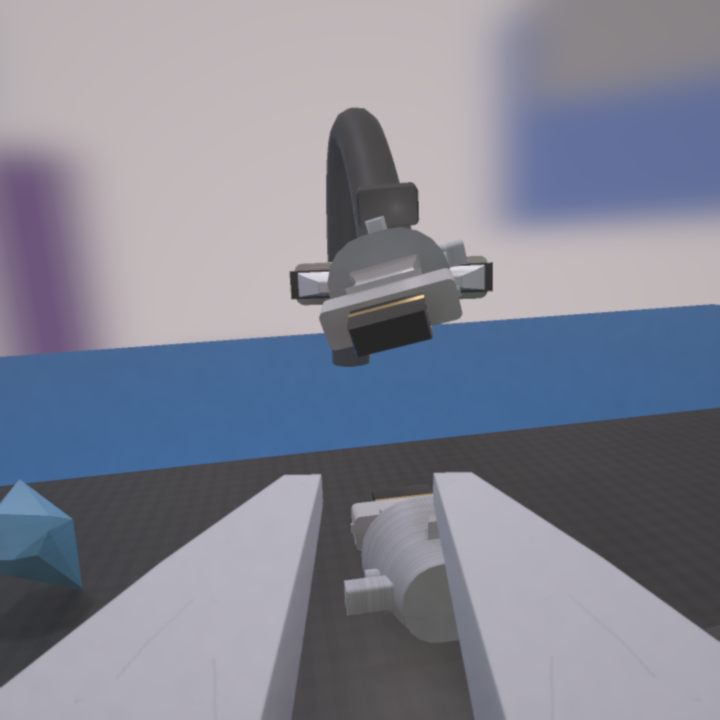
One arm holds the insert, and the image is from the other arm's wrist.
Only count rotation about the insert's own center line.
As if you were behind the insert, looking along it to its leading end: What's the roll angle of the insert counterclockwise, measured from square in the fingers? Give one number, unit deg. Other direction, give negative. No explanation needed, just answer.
-13

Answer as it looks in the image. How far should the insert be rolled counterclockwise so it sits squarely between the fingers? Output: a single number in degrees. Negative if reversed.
-13

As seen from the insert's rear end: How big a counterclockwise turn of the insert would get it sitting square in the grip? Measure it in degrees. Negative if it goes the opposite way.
13
